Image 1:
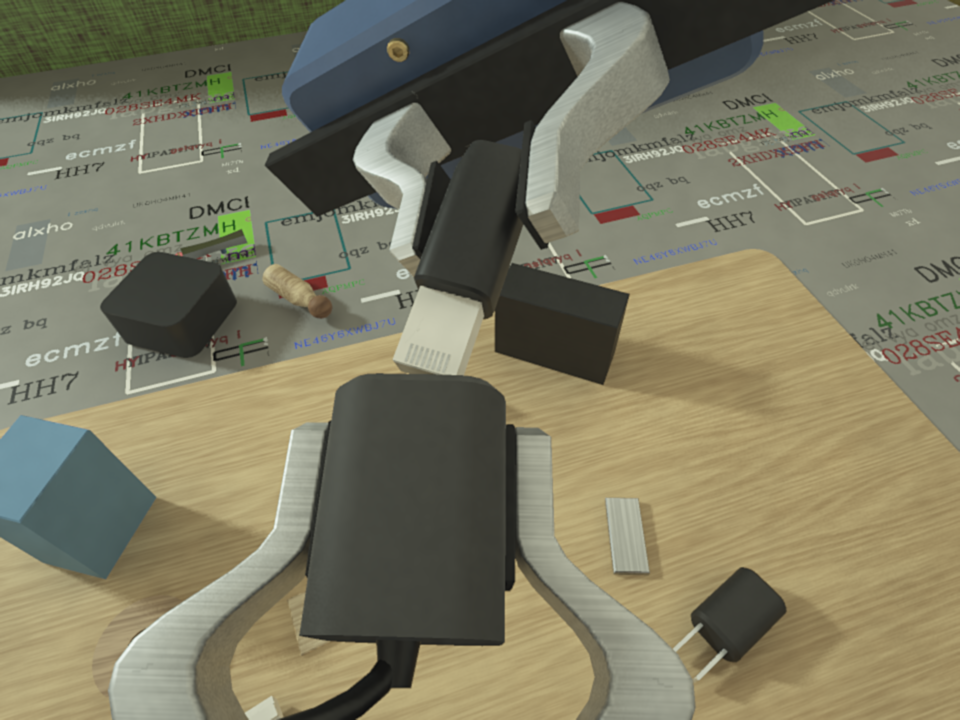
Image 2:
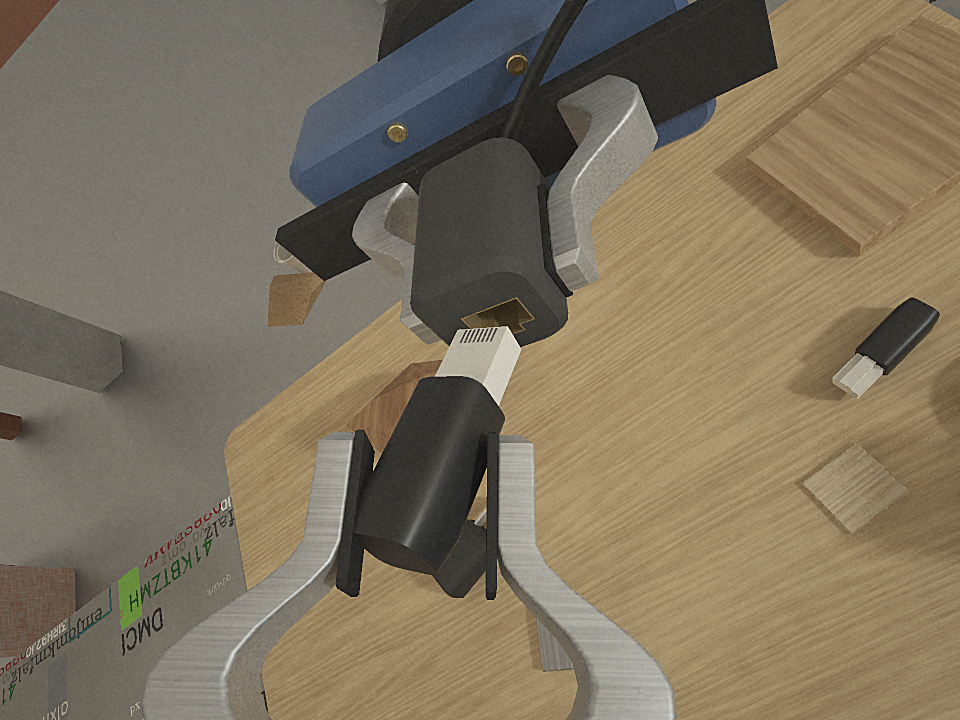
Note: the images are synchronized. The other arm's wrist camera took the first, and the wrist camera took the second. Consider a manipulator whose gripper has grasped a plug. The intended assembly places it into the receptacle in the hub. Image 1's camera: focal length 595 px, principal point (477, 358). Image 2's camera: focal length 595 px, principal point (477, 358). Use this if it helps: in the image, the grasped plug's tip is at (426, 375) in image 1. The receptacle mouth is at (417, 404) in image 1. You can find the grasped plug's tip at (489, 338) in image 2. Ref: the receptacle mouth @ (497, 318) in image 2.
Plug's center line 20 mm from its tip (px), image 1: (461, 276)
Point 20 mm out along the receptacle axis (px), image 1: (424, 308)
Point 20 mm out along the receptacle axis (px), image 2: (500, 403)
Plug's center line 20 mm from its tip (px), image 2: (452, 421)
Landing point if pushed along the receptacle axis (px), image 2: (489, 317)
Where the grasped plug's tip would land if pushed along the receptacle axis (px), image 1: (424, 402)
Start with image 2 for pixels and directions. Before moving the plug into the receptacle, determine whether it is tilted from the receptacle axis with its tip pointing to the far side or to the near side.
Far side
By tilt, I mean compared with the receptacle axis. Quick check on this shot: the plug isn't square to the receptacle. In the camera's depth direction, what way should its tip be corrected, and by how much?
Toward the camera, 2°
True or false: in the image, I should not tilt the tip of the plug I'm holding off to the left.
False
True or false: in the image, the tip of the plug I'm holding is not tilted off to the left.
True
